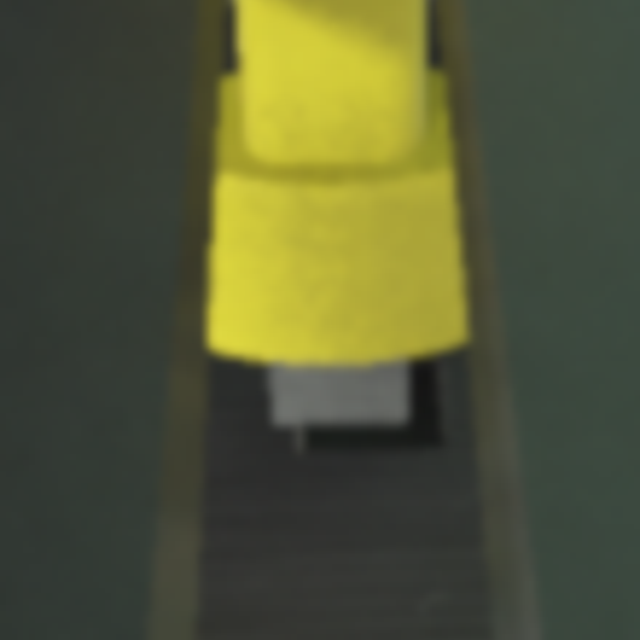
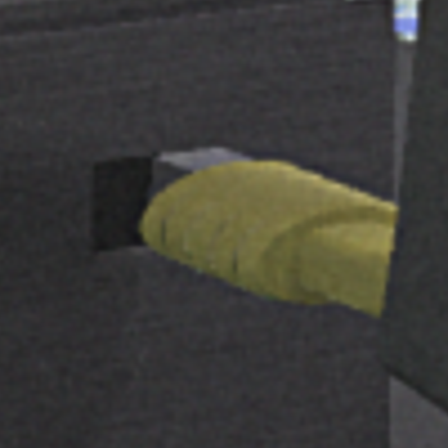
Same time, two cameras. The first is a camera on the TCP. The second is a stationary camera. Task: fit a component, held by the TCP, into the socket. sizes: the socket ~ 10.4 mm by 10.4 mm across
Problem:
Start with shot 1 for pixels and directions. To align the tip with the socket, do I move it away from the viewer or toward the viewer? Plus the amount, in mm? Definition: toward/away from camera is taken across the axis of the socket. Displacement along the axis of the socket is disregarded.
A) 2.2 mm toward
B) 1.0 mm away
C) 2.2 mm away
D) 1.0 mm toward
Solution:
C

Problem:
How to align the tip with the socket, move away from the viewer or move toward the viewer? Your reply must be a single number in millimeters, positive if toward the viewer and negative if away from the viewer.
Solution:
-2.2

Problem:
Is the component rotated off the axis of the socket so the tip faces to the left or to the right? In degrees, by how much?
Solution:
right, 0.1 degrees

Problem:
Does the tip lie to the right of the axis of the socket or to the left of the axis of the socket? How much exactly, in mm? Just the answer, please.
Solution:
left, 2.3 mm

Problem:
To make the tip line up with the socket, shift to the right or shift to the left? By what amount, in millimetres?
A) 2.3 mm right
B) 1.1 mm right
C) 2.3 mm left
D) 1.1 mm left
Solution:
A

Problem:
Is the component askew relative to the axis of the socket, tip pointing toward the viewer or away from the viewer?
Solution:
toward
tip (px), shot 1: (339, 368)
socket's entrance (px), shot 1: (370, 381)
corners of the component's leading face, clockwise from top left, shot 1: (277, 318), (398, 315), (403, 420), (277, 423)
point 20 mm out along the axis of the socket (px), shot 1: (370, 230)
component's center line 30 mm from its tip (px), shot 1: (333, 81)
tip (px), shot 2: (181, 192)
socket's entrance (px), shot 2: (131, 205)
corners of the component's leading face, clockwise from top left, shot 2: (153, 157), (216, 148), (209, 226), (147, 235)
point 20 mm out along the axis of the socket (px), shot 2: (249, 235)
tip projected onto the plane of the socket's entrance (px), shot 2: (147, 183)
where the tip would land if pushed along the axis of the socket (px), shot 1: (340, 409)
